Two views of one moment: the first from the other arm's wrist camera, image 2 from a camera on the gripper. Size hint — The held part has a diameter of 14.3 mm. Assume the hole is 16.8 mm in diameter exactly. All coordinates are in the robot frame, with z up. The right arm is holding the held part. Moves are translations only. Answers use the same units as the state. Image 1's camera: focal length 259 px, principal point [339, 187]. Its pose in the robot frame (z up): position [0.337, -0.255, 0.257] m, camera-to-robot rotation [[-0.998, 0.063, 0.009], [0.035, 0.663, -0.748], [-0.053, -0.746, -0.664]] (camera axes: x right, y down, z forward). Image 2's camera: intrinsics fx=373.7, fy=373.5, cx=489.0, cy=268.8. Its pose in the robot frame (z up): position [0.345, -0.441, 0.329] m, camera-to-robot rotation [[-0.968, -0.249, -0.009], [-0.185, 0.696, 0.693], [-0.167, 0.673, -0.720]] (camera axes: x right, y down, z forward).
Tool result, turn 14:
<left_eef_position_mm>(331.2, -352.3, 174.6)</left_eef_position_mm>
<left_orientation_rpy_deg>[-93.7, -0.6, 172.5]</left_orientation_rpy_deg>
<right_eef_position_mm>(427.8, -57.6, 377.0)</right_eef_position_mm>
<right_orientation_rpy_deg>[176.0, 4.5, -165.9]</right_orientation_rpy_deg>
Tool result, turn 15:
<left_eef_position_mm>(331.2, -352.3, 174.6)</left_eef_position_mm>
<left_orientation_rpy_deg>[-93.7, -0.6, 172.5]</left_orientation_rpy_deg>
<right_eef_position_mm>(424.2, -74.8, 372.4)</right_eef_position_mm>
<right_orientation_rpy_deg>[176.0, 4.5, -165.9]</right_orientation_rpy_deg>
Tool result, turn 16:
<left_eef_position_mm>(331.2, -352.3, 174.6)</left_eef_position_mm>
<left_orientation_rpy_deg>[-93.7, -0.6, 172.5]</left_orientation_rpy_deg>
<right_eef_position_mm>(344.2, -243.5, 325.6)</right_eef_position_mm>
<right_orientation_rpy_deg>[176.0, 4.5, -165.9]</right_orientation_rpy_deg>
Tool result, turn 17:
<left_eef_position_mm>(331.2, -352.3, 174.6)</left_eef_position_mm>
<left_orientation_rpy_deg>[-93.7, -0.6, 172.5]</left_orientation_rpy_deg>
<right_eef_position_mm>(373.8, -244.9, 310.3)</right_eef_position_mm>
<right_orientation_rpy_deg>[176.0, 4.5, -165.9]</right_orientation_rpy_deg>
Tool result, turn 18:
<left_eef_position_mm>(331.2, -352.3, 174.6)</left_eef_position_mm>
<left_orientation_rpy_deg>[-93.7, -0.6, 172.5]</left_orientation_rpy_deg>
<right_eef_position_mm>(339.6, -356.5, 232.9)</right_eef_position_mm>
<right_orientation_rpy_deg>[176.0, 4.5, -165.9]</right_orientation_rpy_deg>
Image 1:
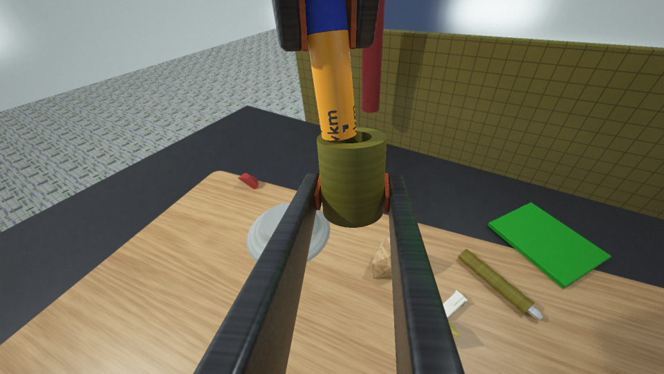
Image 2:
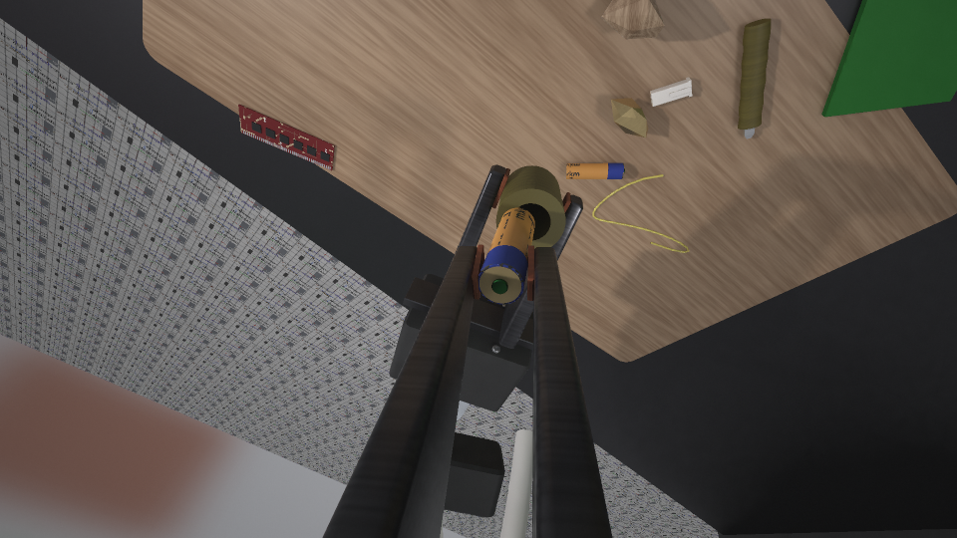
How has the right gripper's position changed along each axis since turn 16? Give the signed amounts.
(-4.6, -113.0, -92.7)
